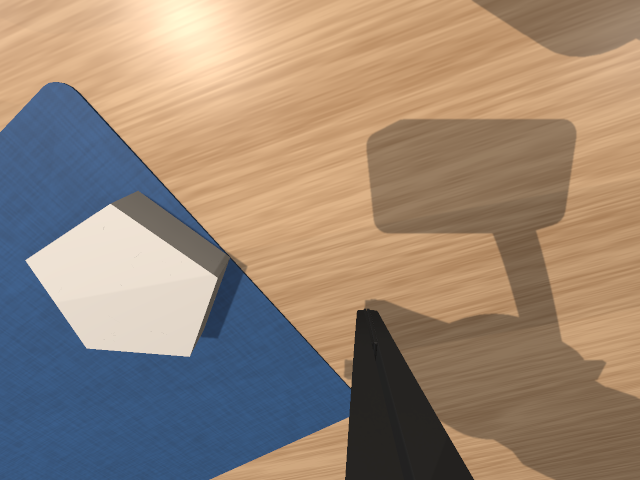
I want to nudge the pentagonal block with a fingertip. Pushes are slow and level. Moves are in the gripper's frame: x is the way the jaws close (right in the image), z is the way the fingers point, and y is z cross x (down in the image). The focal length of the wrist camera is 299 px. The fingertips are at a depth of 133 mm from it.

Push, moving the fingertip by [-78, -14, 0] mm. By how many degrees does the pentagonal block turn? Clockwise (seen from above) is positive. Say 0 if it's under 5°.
0

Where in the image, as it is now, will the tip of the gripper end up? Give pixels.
[185, 292]

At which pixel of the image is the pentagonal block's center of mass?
[139, 282]
